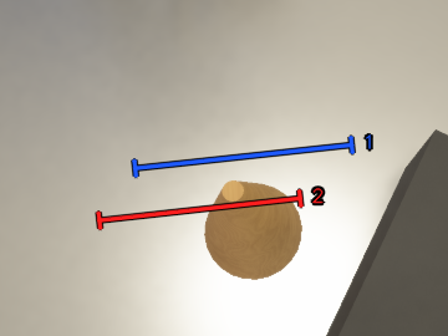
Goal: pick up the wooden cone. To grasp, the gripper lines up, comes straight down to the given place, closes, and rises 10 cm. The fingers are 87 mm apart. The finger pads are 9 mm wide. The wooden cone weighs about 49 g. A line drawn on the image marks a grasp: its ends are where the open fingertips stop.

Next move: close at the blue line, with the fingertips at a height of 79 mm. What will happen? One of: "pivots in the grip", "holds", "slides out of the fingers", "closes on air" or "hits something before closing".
closes on air
